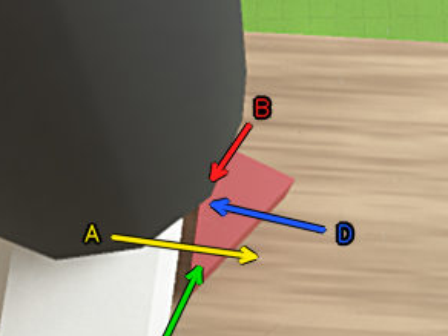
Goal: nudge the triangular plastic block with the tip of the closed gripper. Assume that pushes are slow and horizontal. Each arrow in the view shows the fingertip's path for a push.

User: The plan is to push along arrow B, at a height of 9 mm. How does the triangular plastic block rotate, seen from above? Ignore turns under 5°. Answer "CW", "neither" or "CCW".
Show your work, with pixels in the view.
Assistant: The push goes from (248, 125) to (212, 178).
In the view, it goes mostly down.
The center of mass is at (228, 210). Projected to the push's height, it's at (226, 214).
The push's line passes left of the center of mass.
Pushing down, left of the center of mass, turns it counterclockwise.
Answer: CCW
